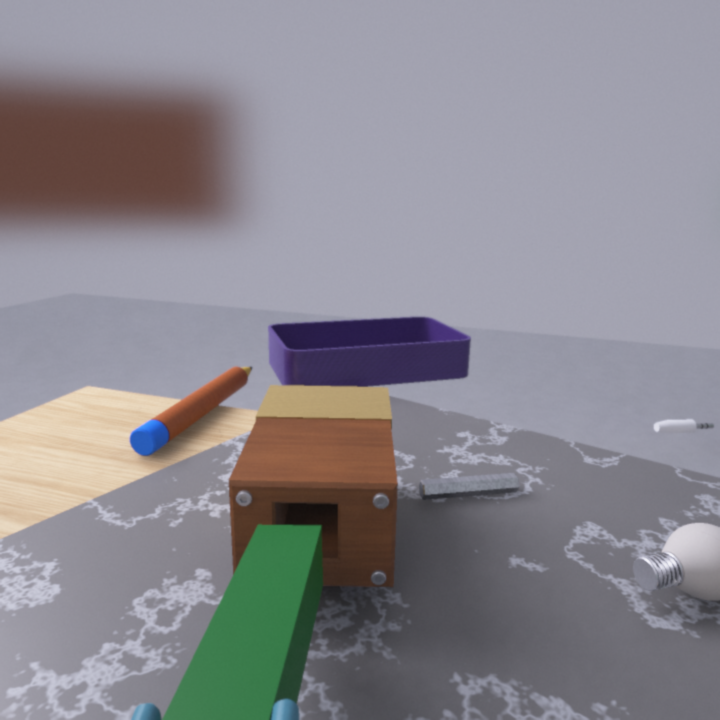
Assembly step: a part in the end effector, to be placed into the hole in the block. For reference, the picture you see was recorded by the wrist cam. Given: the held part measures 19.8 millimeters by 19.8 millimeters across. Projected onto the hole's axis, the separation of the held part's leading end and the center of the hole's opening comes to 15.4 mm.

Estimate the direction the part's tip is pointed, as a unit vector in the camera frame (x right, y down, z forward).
[0.07, -0.21, 0.98]
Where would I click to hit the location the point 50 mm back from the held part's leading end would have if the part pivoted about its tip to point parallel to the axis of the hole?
(265,684)
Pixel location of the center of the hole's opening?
(306,532)
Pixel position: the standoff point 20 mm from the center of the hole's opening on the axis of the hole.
(300,569)
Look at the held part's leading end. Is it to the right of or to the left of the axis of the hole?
left
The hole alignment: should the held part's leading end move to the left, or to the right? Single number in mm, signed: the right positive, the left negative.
3.8
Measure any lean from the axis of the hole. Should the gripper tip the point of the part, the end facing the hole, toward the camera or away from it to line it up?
Toward the camera
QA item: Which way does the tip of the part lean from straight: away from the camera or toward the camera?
The tip leans 4° away from the camera.
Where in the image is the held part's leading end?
(290,554)
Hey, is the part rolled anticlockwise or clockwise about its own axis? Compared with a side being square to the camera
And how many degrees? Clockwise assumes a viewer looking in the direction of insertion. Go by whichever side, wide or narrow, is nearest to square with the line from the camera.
anticlockwise, 20°
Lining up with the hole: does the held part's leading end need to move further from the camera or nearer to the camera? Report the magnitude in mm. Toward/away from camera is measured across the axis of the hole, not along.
further, 1.4 mm
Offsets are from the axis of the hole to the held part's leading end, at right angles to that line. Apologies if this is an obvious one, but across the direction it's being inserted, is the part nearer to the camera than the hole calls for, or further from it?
nearer
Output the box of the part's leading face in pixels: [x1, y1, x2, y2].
[257, 524, 323, 583]
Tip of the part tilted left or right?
Right
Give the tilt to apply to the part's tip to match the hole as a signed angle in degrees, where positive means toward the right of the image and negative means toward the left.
-4°
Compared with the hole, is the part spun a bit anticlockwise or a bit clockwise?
anticlockwise
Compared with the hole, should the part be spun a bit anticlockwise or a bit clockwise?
clockwise
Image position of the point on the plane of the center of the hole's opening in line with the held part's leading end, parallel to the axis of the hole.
(296,527)
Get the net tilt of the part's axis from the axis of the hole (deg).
6°
